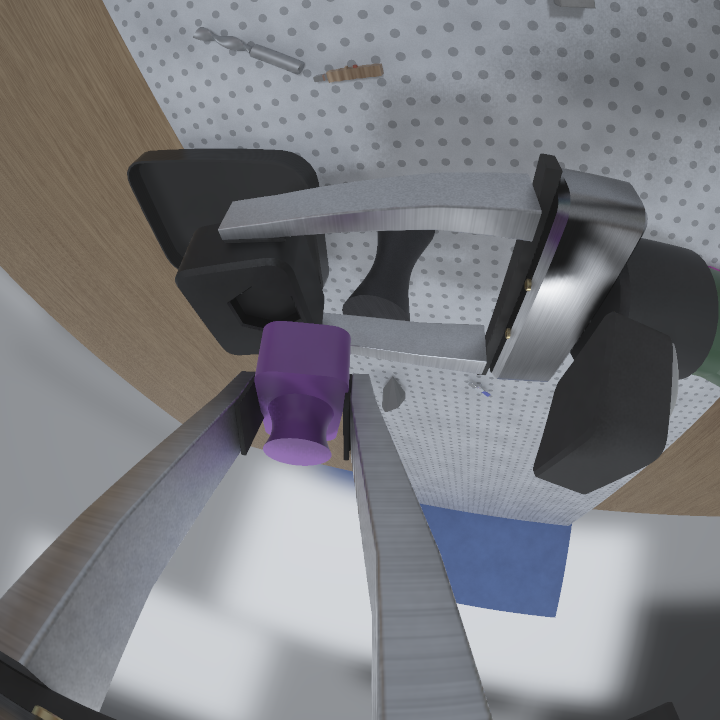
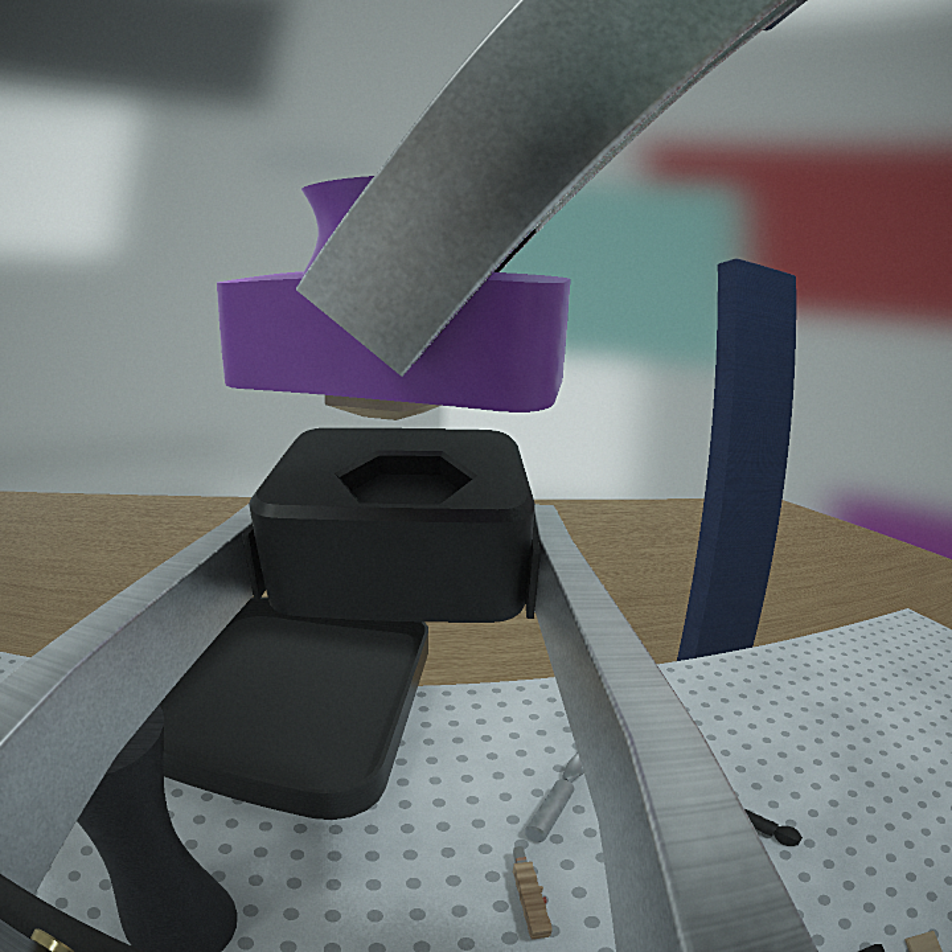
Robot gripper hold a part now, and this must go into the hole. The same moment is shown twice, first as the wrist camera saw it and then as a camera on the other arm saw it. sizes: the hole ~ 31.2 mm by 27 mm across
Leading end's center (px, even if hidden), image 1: (306, 354)
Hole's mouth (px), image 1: (264, 312)
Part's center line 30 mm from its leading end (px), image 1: (299, 428)
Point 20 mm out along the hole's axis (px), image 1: (257, 352)
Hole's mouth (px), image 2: (405, 474)
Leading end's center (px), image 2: (391, 409)
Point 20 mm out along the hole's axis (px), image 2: (403, 390)
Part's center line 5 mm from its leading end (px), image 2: (390, 382)
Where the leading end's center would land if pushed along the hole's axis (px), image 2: (394, 518)
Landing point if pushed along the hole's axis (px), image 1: (312, 308)
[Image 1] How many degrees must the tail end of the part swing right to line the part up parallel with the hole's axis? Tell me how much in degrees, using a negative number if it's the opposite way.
0
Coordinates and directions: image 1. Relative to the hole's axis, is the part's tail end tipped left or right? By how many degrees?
0°
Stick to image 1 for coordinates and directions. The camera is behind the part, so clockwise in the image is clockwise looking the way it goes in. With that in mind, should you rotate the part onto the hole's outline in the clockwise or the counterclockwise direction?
Rotate it in the counterclockwise direction.
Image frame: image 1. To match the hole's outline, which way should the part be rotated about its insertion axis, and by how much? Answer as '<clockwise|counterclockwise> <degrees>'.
counterclockwise 16
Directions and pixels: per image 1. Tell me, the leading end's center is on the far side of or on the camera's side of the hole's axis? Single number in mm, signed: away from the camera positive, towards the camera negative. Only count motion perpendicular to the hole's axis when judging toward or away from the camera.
-8
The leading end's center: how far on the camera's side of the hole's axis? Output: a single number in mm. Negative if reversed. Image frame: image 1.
+8
